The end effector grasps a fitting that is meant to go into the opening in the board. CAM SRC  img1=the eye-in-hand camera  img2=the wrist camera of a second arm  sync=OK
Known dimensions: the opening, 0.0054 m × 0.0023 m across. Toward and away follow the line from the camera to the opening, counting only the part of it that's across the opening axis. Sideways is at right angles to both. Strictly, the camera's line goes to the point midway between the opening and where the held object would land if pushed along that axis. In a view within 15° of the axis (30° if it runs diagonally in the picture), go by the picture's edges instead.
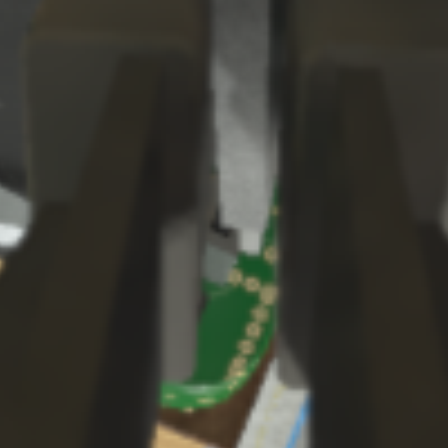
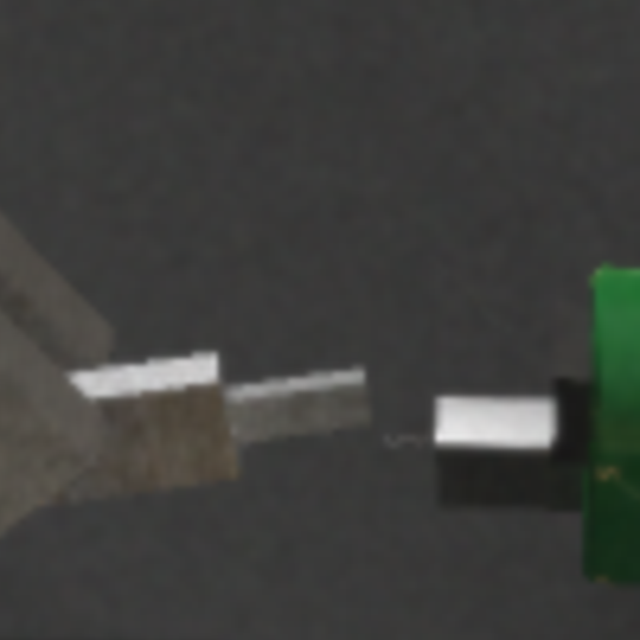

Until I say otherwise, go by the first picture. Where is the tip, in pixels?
x=254, y=232

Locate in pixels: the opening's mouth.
x=227, y=212

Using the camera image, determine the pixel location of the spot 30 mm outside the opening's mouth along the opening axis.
x=263, y=111

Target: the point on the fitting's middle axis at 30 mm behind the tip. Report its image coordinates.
x=254, y=89

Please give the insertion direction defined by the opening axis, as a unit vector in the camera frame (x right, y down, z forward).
[-0.15, 0.42, 0.90]

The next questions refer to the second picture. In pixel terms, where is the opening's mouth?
x=438, y=452

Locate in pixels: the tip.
x=368, y=396

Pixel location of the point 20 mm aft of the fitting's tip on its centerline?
x=153, y=427

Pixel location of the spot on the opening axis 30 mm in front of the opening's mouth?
x=115, y=443

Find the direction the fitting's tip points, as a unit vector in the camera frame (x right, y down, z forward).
[0.98, -0.16, 0.12]

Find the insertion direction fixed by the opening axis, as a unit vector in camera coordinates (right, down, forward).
[1.00, 0.02, 0.08]

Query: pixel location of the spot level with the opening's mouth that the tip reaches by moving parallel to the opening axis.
x=439, y=399

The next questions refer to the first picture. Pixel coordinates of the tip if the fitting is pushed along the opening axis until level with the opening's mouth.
x=246, y=249

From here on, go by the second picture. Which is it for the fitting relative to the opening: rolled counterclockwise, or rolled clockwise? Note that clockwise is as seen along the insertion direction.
Counterclockwise

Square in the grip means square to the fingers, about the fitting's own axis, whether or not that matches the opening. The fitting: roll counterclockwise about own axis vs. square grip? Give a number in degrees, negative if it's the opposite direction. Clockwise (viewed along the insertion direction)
-9

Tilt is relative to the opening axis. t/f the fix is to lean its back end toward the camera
false

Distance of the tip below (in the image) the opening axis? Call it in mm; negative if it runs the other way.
-5.0

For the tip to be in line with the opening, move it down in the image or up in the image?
Down

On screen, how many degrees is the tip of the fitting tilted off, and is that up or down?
10°, up
